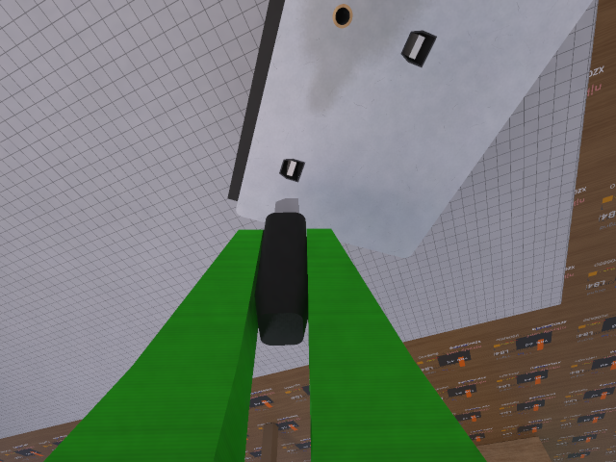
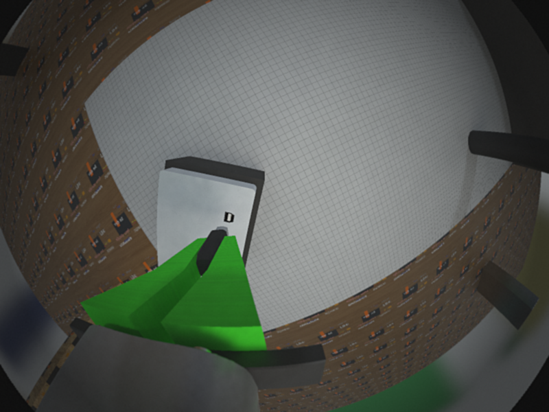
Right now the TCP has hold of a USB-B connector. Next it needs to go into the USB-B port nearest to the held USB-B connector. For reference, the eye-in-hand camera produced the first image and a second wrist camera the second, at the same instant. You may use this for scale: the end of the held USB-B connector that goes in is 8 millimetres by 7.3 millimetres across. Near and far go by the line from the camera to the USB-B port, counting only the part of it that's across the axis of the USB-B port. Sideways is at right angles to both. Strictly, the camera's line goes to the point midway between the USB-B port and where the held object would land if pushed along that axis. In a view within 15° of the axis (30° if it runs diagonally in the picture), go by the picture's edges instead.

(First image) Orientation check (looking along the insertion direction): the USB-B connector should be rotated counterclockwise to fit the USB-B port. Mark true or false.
False
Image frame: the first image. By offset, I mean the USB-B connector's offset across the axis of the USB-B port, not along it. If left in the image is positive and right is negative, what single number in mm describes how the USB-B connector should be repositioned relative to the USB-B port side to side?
-0.6 mm
